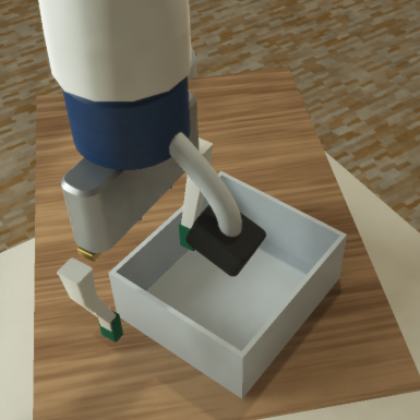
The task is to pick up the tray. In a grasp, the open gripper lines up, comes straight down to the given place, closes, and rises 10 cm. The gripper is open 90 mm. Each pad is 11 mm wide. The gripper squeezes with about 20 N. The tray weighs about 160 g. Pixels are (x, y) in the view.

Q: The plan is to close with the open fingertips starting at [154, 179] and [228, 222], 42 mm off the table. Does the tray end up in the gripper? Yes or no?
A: Yes
